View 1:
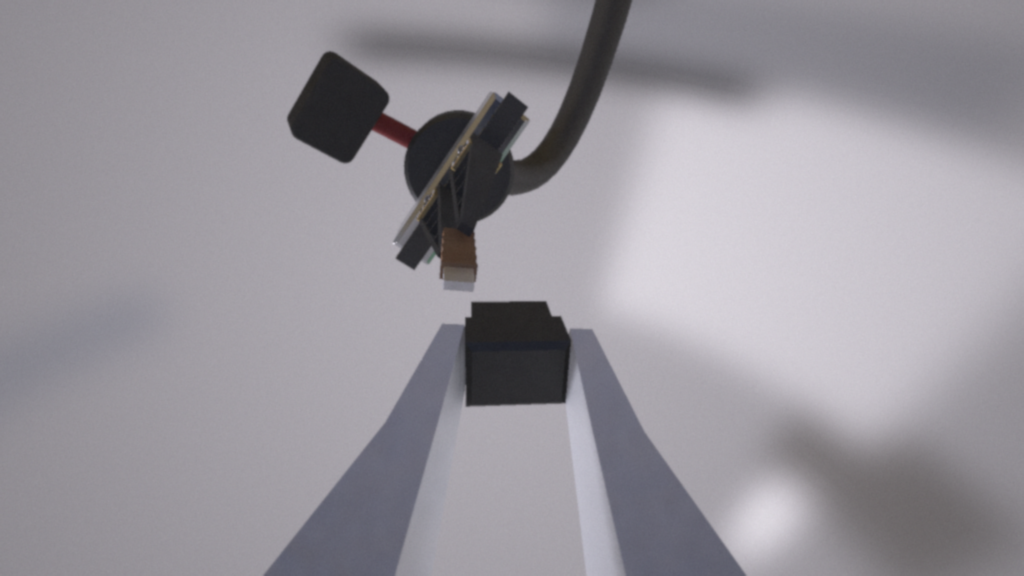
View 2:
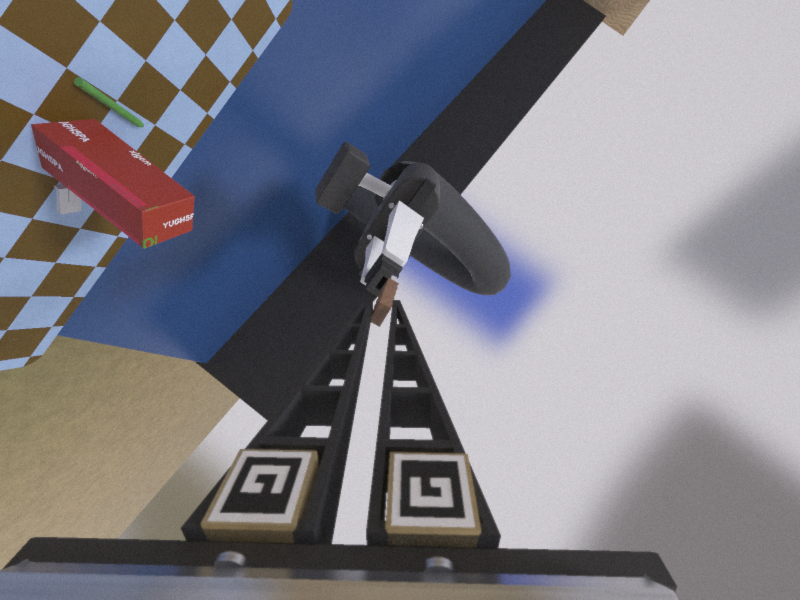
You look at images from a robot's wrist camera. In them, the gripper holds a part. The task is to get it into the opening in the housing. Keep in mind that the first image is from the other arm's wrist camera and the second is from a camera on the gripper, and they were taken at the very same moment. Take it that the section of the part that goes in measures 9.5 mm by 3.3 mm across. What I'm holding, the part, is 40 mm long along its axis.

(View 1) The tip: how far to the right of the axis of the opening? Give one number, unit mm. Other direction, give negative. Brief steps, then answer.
Tip at (458, 286), opening at (508, 323)
Gap along the axis ≈ 23.9 mm
Pushed straight in, it lands at (457, 322)
Its miss has a component of 50.4 px to the left
Scale that way ≈ 3.92 px/mm
Offset = 50.4 / 3.92 = 12.9 mm
=> -12.9
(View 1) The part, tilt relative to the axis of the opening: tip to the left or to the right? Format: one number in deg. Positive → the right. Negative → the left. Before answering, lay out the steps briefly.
Tip at (458, 286)
30 mm back along its center line: (458, 246)
If it were straight, that would be at (459, 254)
The difference has a component of 0.5 px to the left
At about 2.82 px/mm, that's 0.5 / 2.82 = 0.2 mm
Its rear end leans asin(0.2 / 30) = 0° that way
=> 0
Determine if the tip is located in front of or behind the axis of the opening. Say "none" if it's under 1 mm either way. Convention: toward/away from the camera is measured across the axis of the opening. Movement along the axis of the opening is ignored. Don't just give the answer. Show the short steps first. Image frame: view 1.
View 1: tip at (458, 286), opening at (508, 323)
View 2: tip at (390, 283), opening at (381, 283)
Let g be the gap along the axis, d the offset away from view 1's camera, and s the offset to the right in view 1
s ≈ -12.9 mm
In view 1 it looks 13.5 mm out along the axis: 0.46 g - 0.88 d - 0.1 s = 13.5
In view 2 it looks -1.0 mm out along the axis: 0.42 g + 0.43 d + 0.8 s = -1.0
Solving: g = 23.7 mm, d = -1.5 mm
=> In front
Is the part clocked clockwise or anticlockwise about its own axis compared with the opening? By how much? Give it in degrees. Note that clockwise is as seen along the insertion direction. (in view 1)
6 degrees anticlockwise
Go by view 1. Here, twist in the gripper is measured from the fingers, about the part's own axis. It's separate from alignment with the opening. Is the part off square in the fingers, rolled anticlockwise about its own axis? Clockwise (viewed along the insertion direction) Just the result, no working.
No
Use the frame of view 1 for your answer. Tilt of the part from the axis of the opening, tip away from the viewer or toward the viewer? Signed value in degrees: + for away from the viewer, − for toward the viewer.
5
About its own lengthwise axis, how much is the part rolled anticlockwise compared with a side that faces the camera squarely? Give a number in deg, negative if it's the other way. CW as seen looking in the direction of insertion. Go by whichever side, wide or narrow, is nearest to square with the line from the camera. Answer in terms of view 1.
6
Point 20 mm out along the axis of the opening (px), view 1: (502, 292)
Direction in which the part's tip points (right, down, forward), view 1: [0.11, 0.46, -0.88]
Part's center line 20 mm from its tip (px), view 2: (385, 297)
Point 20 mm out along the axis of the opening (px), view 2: (379, 297)
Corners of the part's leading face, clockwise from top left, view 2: (392, 275), (397, 277), (389, 291), (384, 288)
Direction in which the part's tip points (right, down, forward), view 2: [0.09, -0.38, 0.92]
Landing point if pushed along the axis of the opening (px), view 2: (392, 267)
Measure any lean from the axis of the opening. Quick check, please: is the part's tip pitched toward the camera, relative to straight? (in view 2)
No
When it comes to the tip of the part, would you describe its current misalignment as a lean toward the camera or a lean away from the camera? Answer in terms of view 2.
Away
